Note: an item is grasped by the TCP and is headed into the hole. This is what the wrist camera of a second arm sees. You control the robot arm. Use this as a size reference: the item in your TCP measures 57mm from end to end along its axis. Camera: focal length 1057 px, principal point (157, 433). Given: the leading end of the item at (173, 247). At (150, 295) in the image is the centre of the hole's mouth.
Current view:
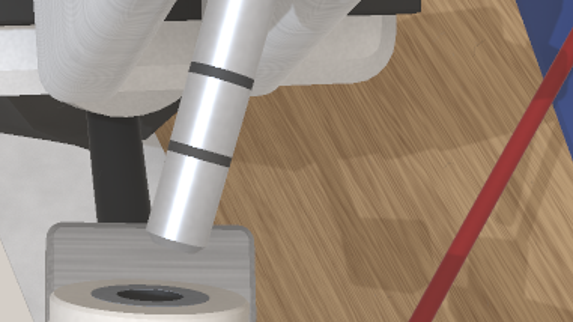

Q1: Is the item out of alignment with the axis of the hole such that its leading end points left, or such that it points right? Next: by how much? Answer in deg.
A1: Left, 13.1°
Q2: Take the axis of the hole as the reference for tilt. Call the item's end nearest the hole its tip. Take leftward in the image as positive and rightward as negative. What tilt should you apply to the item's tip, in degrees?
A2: -13.1°
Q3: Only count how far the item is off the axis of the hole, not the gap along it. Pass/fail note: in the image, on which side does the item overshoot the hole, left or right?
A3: Right
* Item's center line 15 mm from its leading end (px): (215, 97)
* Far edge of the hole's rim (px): (150, 289)
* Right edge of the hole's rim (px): (183, 296)
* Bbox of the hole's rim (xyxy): [116, 289, 183, 301]
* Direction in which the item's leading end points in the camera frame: [-0.27, 0.93, 0.26]
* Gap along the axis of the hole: 4.8 mm
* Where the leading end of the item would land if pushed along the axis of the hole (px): (171, 294)
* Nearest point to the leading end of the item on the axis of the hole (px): (152, 248)
